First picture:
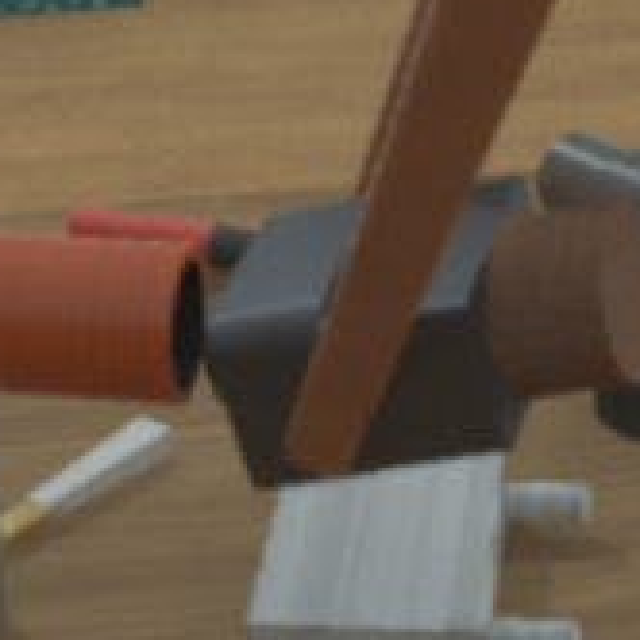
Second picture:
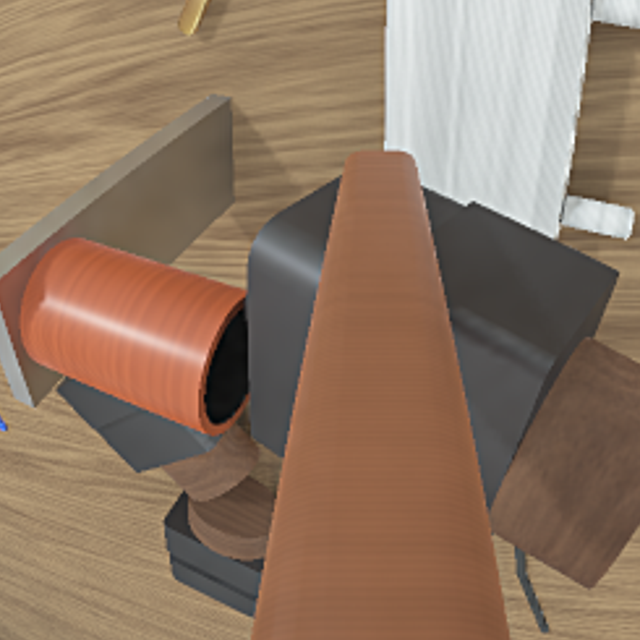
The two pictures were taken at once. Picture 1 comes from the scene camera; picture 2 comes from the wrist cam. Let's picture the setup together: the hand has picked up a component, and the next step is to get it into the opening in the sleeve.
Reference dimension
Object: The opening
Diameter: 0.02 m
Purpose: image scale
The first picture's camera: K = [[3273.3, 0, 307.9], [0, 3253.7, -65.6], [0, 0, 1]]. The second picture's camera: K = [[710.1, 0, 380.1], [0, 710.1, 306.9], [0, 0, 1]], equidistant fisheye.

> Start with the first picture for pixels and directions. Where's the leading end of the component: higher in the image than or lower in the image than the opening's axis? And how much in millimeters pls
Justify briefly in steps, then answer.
Tip at (221, 356), opening at (188, 325)
Gap along the axis ≈ 2.4 mm
Pushed straight in, it lands at (205, 355)
Its miss has a component of 29.5 px toward the bottom of the picture
Scale that way ≈ 6.63 px/mm
Offset = 29.5 / 6.63 = 4.4 mm
So: Lower, 4.4 mm
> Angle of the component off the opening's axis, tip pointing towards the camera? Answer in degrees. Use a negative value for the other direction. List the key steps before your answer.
If it were straight, the component would be seen about 77° from end-on
It's seen about 69° from end-on
Its tail end leans 77 - 69 = 8° nearer to the camera, so its tip points further from the camera
So: -8
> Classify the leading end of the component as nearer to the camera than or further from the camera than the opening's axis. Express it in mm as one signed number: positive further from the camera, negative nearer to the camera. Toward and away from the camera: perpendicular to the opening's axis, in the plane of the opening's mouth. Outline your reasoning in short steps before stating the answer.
The first picture: tip at (221, 356), opening at (188, 325)
The second picture: tip at (276, 288), opening at (236, 365)
Let g be the gap along the axis, d the offset away from the first picture's camera, and s the offset downward in the first picture
s ≈ 4.5 mm
In the first picture it looks 5.3 mm out along the axis: 0.97 g + 0.23 d = 5.3
In the second picture it looks -13.8 mm across the axis (down is positive): -0.93 d - 0.37 s = -13.8
Solving: g = 2.4 mm, d = 13.0 mm
So: 13.0
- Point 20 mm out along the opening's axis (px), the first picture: (319, 333)
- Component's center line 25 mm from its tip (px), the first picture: (374, 331)
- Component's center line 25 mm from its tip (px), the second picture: (404, 363)
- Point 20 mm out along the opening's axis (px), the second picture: (351, 404)
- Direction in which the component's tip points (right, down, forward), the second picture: [-0.81, -0.45, 0.37]
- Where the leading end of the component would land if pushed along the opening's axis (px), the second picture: (263, 284)
